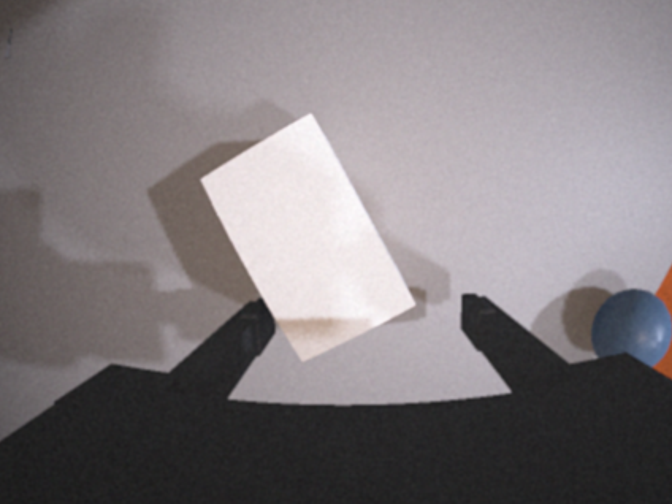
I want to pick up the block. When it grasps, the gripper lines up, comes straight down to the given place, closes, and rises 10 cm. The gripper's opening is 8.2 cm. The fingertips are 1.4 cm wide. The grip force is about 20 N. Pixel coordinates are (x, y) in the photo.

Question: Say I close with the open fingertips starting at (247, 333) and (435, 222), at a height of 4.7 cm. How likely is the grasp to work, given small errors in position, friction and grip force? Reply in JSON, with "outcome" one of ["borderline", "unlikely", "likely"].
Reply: {"outcome": "likely"}
